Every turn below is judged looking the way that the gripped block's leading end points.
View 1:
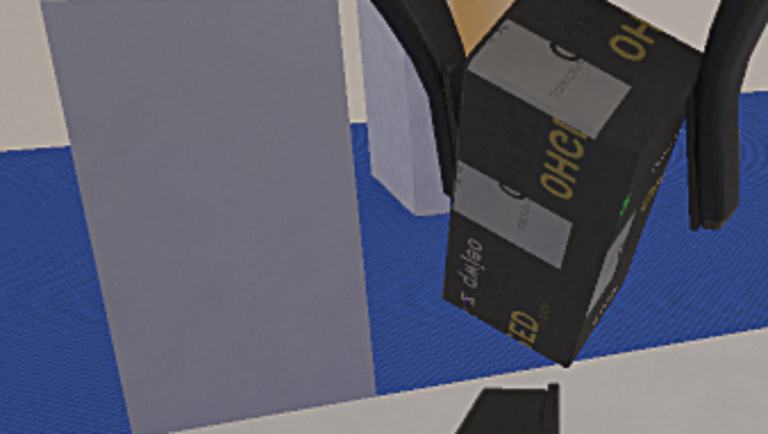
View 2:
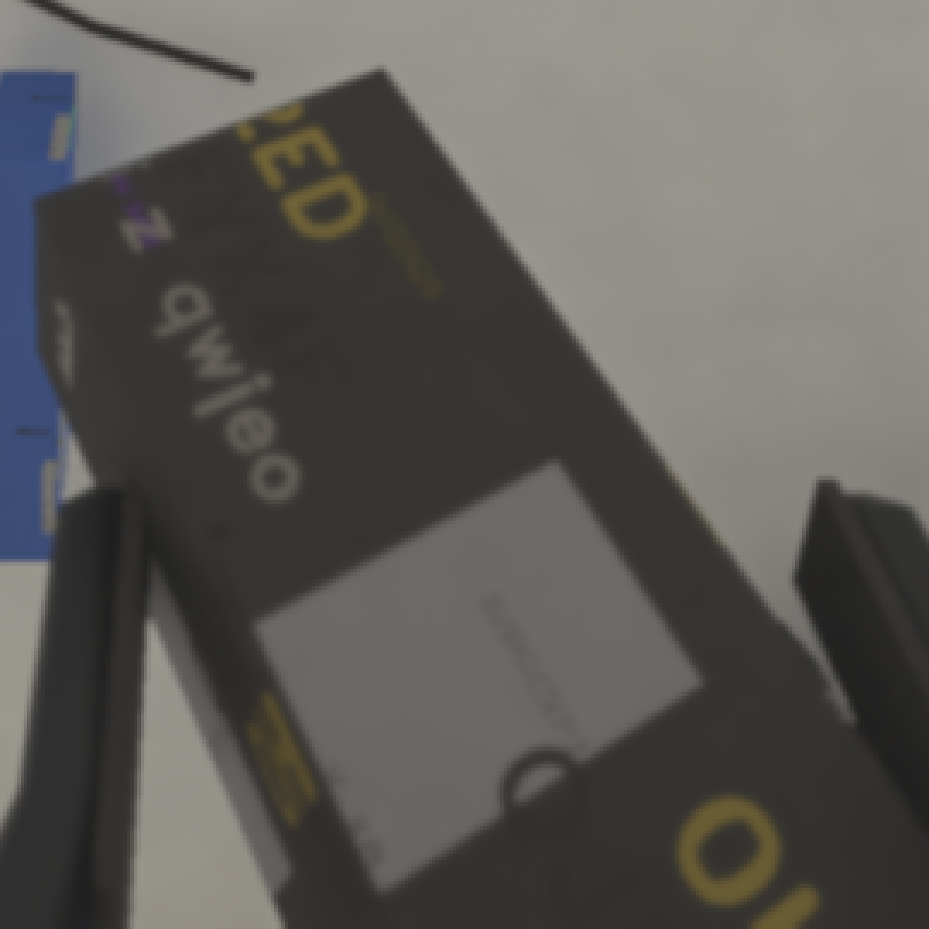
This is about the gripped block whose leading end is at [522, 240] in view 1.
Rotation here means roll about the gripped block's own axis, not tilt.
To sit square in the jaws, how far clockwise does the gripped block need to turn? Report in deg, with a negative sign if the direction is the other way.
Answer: 27
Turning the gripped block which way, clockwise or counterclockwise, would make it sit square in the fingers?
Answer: clockwise
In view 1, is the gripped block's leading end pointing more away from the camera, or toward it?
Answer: toward
